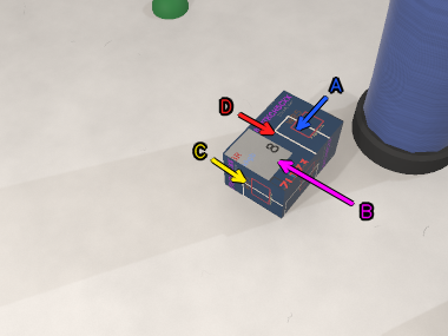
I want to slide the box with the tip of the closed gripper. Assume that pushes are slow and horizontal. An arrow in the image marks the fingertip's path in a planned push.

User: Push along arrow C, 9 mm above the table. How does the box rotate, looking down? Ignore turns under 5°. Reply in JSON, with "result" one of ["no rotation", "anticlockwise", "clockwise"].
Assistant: {"result": "anticlockwise"}
